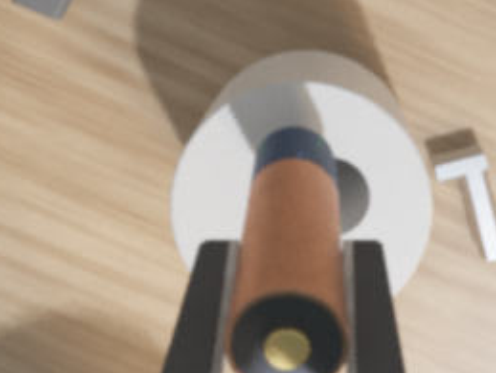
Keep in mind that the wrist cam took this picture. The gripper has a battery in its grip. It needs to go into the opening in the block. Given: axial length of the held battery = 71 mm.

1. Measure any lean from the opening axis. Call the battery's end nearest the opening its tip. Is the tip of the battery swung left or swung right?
It's swung left.
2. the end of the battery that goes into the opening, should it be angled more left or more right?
right
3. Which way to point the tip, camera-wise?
Away from the camera.
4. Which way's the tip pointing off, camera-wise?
Toward the camera.
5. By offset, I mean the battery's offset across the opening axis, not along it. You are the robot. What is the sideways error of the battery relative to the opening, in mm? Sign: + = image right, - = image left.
-10 mm
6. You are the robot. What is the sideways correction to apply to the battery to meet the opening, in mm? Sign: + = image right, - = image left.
+10 mm
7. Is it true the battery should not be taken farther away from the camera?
No
